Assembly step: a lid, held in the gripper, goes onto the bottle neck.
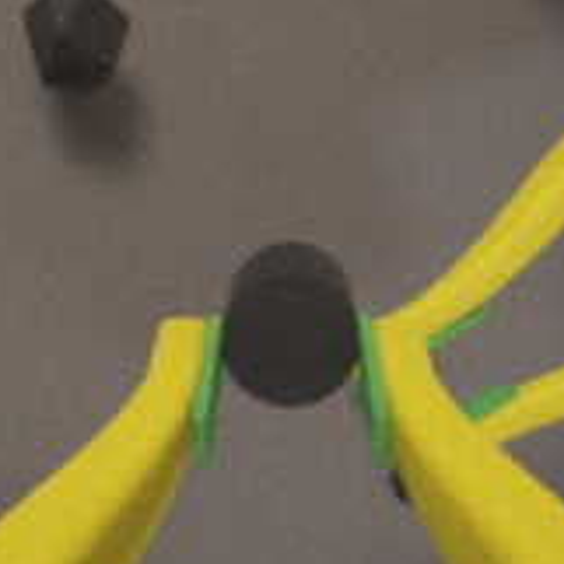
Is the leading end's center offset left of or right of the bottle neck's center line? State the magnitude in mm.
left, 14.3 mm
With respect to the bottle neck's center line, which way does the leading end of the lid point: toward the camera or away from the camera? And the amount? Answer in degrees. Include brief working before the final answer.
If it were straight, the lid would be seen about 15° from end-on
It's seen about 15° from end-on
Its back end leans 15 - 15 = 0°
Final answer: 0°
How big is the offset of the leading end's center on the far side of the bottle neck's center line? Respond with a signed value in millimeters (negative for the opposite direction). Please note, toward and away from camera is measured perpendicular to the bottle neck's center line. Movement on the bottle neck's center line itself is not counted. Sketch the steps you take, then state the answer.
Leading end at (290,302), bottle neck at (421,478)
Gap along the axis ≈ 3.0 mm
Pushed straight on, it lands at (290,296)
Its miss has a component of 202.7 px toward the camera
Scale that way ≈ 6.36 px/mm
Offset = 202.7 / 6.36 = 31.9 mm
Final answer: -31.9
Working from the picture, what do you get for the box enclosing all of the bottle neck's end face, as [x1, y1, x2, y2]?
[381, 442, 460, 513]
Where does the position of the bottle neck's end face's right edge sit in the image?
(460,471)
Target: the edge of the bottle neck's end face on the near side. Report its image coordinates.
(415,443)
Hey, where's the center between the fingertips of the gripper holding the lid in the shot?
(290,336)
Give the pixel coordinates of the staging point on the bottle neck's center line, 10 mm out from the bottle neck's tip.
(429,507)
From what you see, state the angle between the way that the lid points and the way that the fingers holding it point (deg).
6°
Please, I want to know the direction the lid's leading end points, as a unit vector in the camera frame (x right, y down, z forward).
[0.03, -0.14, 0.99]
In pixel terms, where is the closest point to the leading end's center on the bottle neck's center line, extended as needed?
(423,487)
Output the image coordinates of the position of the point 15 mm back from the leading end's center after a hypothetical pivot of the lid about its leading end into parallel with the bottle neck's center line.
(290,333)
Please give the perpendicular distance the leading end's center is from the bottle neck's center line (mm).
34.9 mm
